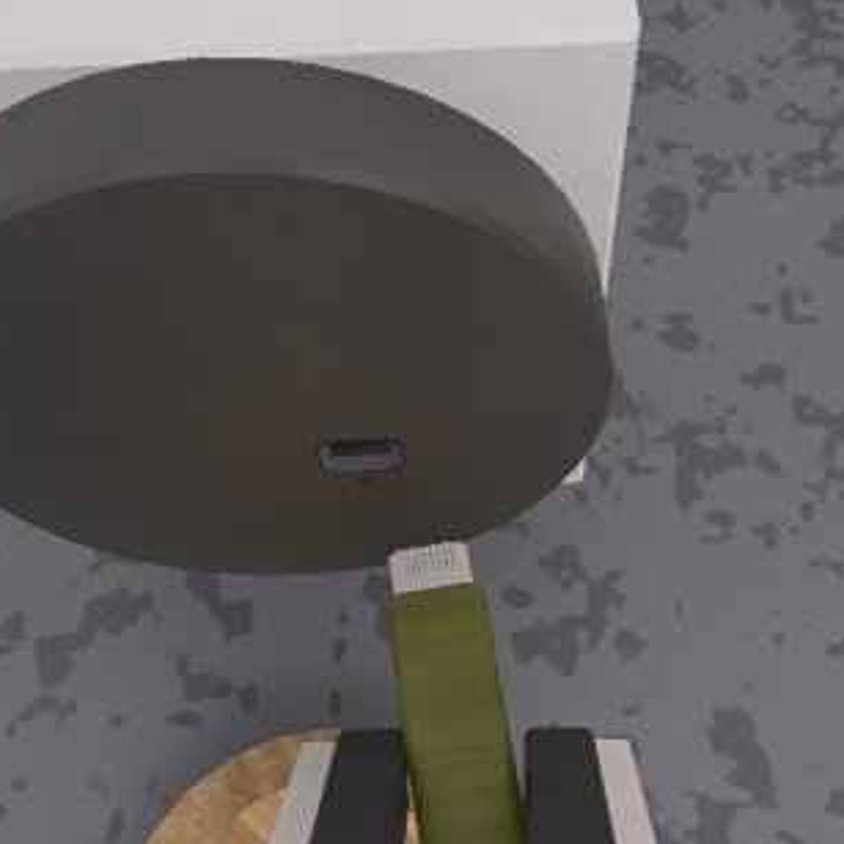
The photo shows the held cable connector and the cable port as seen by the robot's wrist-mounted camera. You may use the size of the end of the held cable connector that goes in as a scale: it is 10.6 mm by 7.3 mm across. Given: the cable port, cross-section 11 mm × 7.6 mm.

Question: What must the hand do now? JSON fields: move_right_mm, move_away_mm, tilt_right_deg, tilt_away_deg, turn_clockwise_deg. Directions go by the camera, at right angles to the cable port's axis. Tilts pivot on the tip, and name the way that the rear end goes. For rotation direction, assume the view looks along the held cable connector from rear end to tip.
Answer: {"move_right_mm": -8.7, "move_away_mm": -2.5, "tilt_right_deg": -5, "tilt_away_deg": 0, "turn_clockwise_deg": 3}
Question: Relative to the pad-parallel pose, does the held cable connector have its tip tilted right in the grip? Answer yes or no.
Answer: No
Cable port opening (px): (361, 456)
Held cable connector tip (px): (428, 557)
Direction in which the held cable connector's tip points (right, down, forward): [-0.17, -0.90, 0.41]
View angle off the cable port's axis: 58 deg
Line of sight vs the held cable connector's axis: 63 deg
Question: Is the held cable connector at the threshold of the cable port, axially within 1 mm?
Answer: No
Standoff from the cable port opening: 15.1 mm
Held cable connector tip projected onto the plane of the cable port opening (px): (423, 463)
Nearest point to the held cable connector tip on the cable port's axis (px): (364, 551)
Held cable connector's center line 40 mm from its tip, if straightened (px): (445, 841)
